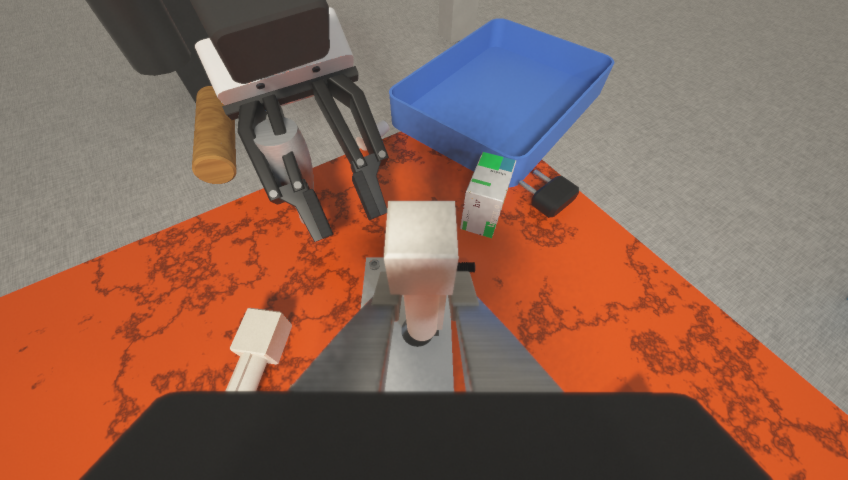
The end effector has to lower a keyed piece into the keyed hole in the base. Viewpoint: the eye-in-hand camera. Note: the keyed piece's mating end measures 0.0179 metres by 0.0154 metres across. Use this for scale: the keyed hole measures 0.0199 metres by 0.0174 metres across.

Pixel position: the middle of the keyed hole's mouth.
(417, 330)

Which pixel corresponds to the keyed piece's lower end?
(422, 326)

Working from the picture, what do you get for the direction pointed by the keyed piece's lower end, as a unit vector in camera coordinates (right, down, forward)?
[0.00, 0.56, 0.83]

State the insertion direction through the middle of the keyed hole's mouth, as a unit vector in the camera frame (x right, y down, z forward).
[0.00, 0.56, 0.83]

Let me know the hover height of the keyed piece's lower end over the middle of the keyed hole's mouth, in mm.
6.5

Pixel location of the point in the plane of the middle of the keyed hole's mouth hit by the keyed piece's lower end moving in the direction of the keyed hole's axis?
(422, 330)

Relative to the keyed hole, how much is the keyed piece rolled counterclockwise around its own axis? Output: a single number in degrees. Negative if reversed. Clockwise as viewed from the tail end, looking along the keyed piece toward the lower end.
0.0

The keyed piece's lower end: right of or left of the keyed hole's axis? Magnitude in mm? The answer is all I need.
2.4 mm right

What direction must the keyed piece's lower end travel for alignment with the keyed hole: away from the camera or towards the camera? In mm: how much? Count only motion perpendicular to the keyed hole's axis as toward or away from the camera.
0.1 mm away
